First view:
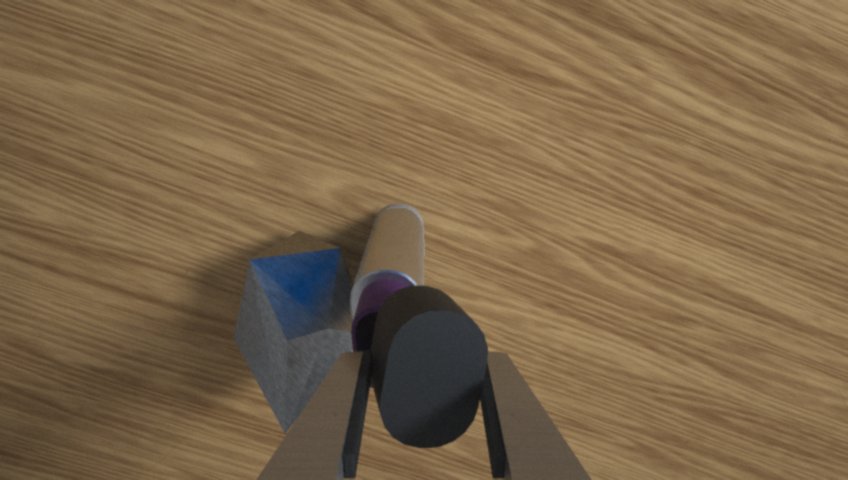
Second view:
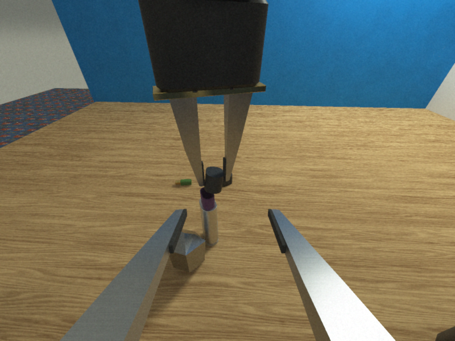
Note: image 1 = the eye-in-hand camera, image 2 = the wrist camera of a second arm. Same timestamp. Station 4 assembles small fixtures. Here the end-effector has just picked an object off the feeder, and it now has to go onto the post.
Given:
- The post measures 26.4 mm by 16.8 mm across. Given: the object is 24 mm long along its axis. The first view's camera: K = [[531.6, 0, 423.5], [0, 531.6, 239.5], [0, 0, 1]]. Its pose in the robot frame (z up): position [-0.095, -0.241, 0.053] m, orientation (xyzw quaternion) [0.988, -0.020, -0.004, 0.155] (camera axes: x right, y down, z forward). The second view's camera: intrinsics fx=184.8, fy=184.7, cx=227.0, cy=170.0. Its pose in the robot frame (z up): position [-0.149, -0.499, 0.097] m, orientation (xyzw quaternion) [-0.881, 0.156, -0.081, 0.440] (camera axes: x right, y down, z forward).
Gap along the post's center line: 4.3 mm
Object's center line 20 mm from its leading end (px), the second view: (214, 174)
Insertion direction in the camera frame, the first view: [0.00, -0.31, 0.95]

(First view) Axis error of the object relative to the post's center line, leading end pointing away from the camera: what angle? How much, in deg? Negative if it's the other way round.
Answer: 10

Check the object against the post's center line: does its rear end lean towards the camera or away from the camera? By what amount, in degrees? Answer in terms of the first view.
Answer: Towards, 10°
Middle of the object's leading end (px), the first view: (414, 344)
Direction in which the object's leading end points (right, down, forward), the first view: [-0.20, -0.15, 0.97]
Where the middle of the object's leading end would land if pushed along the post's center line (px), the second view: (212, 189)

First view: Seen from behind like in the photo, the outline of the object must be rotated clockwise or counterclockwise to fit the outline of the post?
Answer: counterclockwise

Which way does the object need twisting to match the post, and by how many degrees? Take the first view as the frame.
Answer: Counterclockwise, 13°
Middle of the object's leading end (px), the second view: (212, 187)
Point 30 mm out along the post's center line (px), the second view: (205, 175)
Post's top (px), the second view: (207, 192)
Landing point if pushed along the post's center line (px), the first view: (414, 336)
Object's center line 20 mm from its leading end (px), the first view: (430, 373)

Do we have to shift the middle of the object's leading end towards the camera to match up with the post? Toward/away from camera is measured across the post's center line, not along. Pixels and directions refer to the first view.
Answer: No

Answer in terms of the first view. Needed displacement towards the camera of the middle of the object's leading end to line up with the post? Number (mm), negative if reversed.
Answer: -4.9
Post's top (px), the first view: (382, 349)

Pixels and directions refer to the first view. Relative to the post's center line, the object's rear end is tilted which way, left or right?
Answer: Right

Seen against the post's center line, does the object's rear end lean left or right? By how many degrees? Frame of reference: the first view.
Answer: Right, 11°

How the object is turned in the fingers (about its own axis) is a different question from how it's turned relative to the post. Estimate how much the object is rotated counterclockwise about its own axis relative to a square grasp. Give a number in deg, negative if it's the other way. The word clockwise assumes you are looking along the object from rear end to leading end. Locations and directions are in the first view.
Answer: -10
